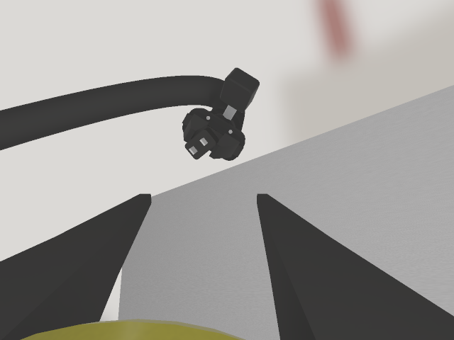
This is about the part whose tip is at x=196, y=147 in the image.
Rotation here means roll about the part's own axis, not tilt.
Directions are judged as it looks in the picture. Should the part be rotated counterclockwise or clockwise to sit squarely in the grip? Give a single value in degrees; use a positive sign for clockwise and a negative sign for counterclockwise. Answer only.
-20
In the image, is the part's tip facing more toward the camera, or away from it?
Toward
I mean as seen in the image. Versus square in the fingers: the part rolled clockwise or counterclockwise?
Clockwise
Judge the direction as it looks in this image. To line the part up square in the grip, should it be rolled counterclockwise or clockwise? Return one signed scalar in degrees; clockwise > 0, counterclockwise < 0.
-20
